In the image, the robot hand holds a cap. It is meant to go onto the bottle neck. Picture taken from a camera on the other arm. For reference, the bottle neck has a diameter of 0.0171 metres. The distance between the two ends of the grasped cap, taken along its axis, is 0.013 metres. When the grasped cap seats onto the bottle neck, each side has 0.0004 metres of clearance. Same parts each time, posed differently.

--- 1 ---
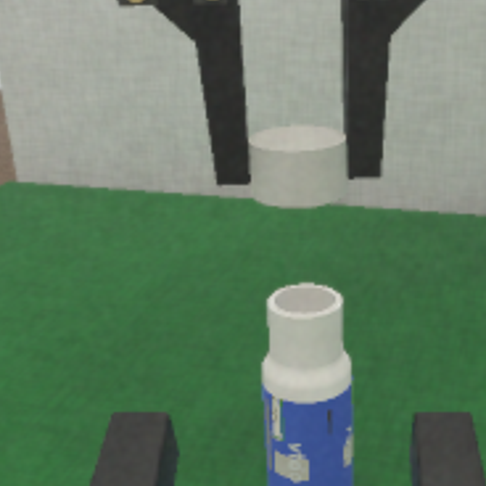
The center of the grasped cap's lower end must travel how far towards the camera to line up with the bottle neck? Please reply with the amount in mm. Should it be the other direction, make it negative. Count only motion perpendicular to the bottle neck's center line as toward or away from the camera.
11.8
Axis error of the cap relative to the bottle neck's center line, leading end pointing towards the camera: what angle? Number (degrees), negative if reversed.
0
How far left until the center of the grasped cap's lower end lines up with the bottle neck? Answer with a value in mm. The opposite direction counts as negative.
-0.5
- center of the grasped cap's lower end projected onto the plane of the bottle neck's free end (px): (302, 277)
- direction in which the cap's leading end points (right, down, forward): [0.02, 0.92, 0.40]

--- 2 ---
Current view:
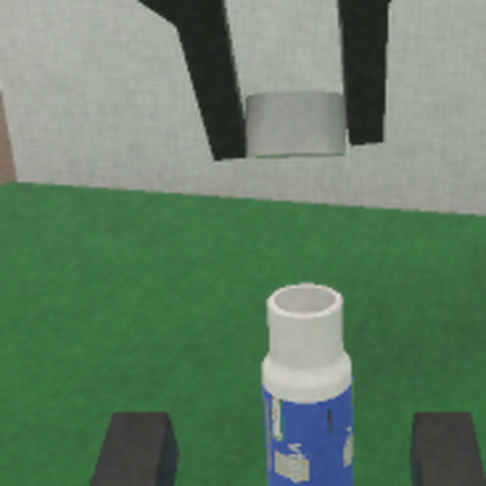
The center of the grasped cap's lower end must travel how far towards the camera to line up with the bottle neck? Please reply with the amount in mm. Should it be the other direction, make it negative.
8.2
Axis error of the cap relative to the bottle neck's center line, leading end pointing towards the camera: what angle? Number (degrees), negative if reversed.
18
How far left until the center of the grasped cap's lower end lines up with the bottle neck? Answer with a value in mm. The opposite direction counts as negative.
-0.8
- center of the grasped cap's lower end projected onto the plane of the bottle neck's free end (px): (301, 284)
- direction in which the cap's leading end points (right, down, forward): [0.02, 1.00, 0.10]

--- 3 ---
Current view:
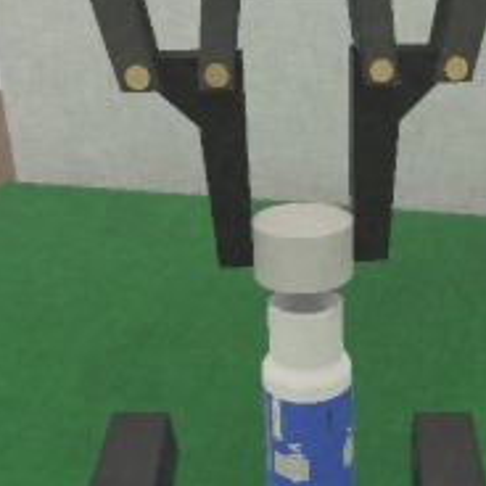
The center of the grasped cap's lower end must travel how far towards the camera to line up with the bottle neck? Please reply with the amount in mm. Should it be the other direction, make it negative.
-0.1
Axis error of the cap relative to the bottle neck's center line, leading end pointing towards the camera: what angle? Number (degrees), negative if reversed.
0
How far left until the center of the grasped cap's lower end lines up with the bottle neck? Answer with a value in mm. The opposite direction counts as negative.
0.0
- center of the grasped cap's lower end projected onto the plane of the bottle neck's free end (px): (304, 299)
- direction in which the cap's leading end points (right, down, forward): [0.01, 0.92, 0.39]

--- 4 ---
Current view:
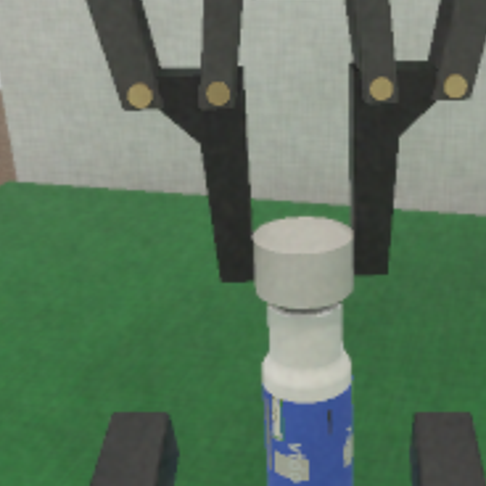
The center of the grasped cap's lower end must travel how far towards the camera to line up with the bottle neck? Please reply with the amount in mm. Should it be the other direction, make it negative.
0.0
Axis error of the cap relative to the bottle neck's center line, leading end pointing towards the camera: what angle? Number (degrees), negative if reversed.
0
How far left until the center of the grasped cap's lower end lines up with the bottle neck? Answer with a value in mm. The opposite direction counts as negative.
0.0
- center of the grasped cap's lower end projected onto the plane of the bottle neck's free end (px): (304, 299)
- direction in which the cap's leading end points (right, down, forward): [0.01, 0.92, 0.40]

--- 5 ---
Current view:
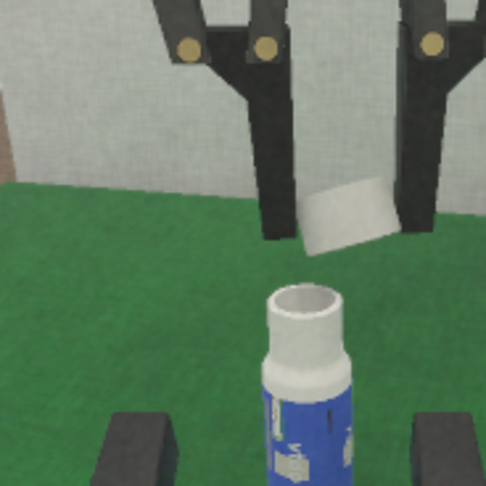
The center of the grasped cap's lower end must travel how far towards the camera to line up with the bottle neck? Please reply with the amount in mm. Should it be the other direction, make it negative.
4.6
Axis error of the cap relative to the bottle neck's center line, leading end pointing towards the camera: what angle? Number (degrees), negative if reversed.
21
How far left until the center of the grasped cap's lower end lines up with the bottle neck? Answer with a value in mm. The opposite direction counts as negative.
11.5
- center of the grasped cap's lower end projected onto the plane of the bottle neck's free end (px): (354, 290)
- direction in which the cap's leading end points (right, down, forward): [0.27, 0.96, 0.04]

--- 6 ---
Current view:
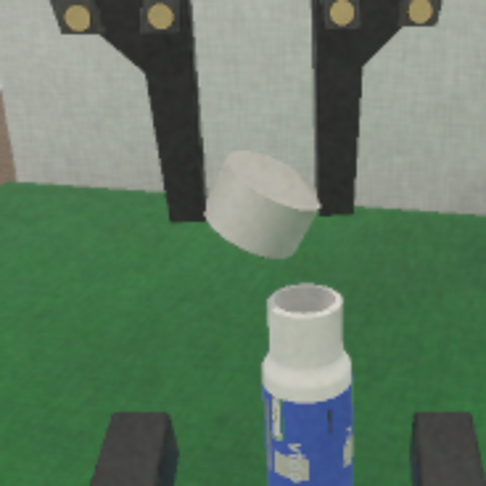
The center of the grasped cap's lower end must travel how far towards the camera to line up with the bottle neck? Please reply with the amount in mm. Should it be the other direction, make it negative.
-0.3
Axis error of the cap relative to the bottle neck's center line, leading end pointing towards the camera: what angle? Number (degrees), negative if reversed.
-7
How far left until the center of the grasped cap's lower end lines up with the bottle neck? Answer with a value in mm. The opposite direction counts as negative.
-11.6
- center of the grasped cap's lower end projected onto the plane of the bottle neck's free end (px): (254, 302)
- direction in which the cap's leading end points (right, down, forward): [-0.47, 0.78, 0.40]

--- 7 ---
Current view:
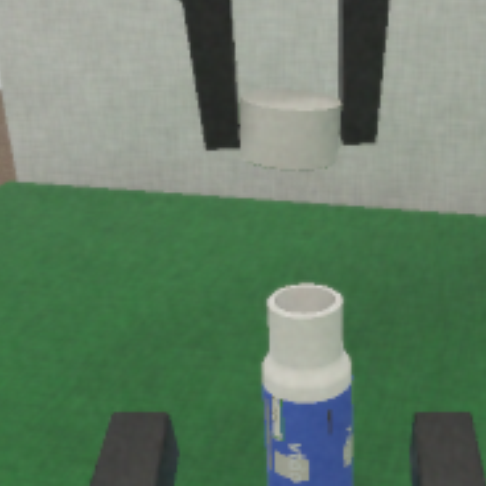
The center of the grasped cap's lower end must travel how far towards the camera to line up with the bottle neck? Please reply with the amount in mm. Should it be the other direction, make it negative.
10.0
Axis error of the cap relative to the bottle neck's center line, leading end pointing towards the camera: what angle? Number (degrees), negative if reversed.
0
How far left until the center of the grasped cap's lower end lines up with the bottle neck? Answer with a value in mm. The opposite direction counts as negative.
-2.6
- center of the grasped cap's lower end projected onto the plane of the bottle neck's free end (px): (293, 281)
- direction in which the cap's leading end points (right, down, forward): [-0.07, 0.92, 0.39]

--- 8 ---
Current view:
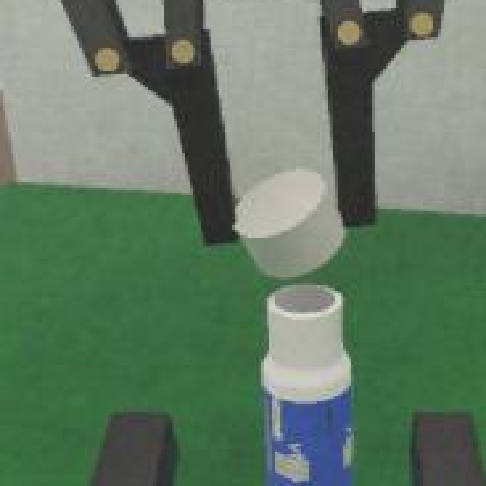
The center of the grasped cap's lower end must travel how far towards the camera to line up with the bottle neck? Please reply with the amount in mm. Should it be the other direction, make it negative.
6.1
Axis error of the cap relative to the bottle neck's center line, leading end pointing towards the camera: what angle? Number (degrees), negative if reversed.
-17
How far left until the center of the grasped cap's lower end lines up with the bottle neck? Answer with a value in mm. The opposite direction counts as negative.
-0.5
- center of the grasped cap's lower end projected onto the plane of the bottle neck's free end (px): (302, 288)
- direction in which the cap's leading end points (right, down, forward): [0.37, 0.69, 0.62]
